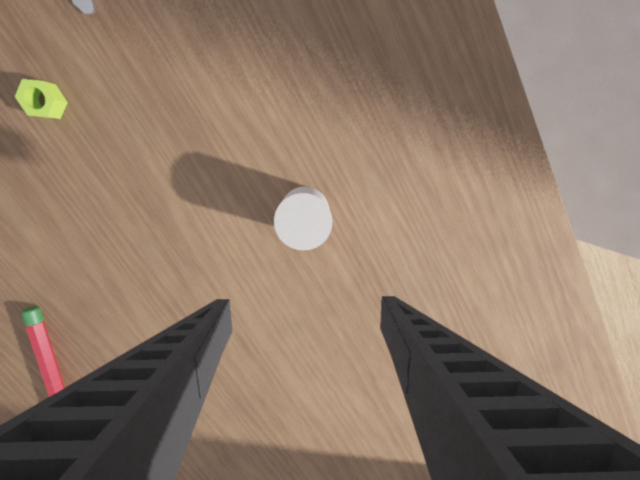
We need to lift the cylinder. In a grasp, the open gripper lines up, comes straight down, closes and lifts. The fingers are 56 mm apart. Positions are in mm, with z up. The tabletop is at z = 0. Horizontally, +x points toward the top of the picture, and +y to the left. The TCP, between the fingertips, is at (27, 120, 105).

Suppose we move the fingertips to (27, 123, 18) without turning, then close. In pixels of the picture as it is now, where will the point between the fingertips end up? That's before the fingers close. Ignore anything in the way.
(305, 248)

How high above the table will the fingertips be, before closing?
18 mm

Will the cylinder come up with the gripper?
No

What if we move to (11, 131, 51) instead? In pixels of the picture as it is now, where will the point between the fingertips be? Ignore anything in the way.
(288, 293)

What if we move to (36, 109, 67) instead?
(331, 258)

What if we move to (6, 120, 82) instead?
(308, 330)

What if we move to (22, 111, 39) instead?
(323, 266)

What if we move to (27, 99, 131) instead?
(375, 356)

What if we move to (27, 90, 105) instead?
(388, 313)

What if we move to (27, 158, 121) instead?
(189, 338)
